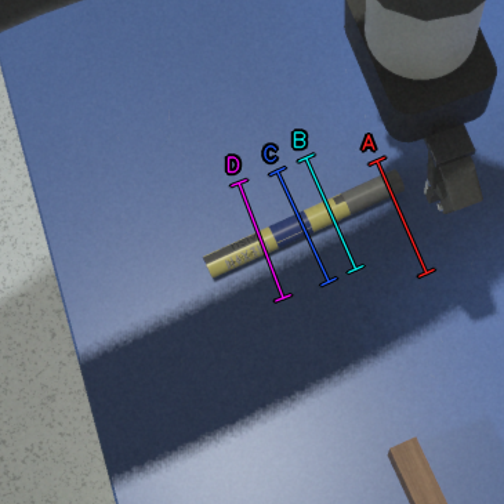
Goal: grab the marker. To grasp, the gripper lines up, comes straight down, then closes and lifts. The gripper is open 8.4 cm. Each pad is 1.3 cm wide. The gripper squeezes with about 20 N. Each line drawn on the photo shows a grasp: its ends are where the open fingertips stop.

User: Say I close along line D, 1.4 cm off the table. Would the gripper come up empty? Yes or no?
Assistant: Yes
